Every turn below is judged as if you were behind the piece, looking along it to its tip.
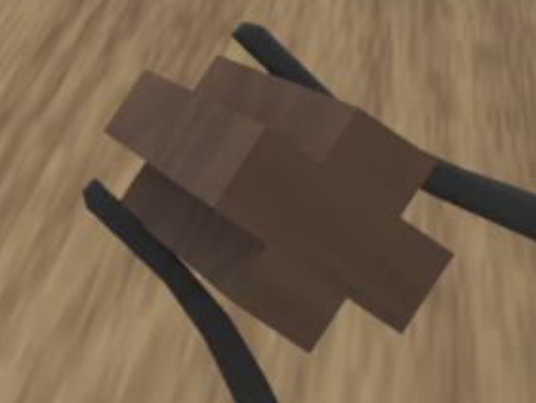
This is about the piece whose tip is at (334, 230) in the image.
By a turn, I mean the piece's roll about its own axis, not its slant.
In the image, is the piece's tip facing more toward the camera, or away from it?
toward

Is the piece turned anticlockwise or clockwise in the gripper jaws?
clockwise
